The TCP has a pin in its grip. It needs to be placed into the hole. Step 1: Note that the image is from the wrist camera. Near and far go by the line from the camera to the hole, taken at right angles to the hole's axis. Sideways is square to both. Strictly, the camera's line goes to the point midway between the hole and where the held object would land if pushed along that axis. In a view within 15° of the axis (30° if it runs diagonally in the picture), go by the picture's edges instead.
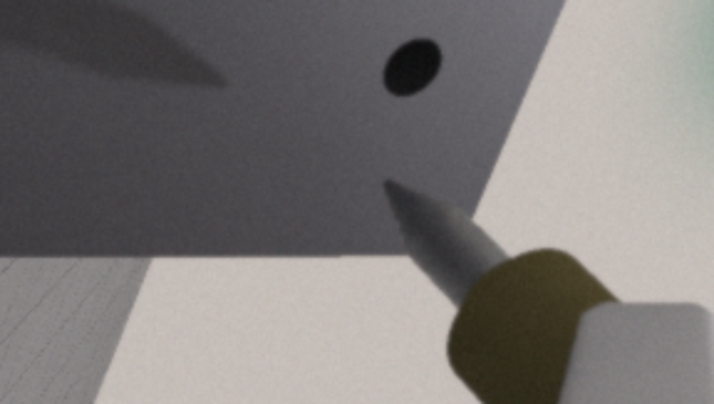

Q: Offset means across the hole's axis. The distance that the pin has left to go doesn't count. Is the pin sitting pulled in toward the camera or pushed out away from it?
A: Pulled in toward the camera, 2 mm.
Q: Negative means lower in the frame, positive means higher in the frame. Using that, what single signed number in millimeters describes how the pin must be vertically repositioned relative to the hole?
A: +8 mm
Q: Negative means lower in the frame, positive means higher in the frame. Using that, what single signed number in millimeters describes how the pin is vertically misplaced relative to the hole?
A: -8 mm
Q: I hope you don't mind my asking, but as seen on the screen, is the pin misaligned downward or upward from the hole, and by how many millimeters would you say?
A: Downward, 8 mm
